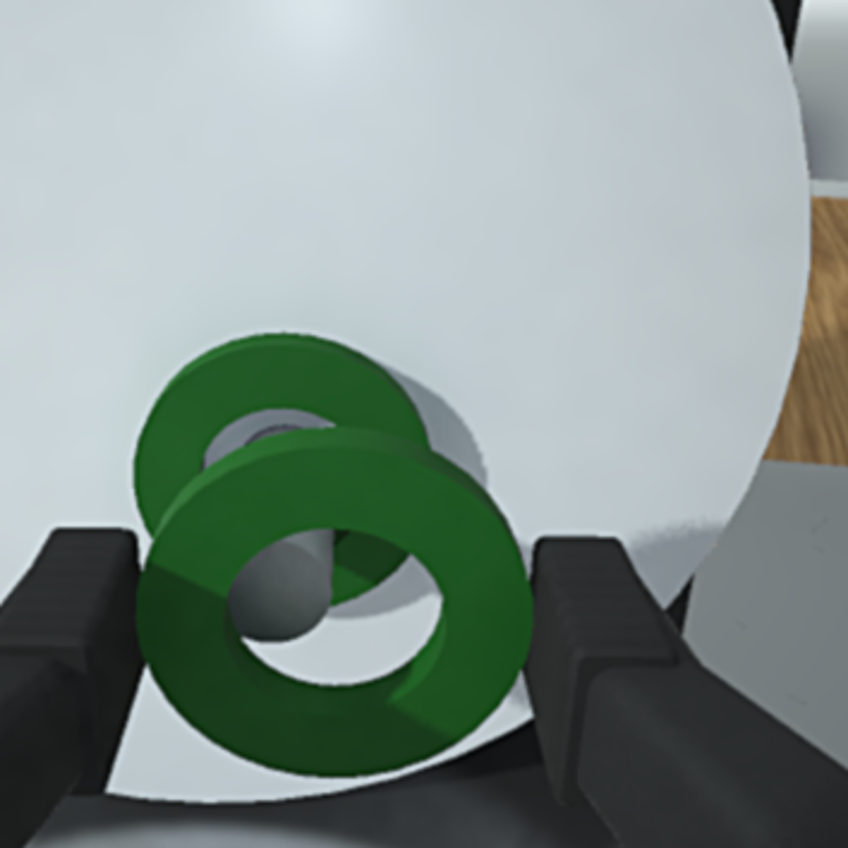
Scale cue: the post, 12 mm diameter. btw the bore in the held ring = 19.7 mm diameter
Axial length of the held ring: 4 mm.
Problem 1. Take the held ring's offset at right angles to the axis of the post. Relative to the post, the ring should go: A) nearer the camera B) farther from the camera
B
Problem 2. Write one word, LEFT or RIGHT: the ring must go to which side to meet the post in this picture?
LEFT
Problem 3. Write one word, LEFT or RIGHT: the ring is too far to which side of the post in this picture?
RIGHT
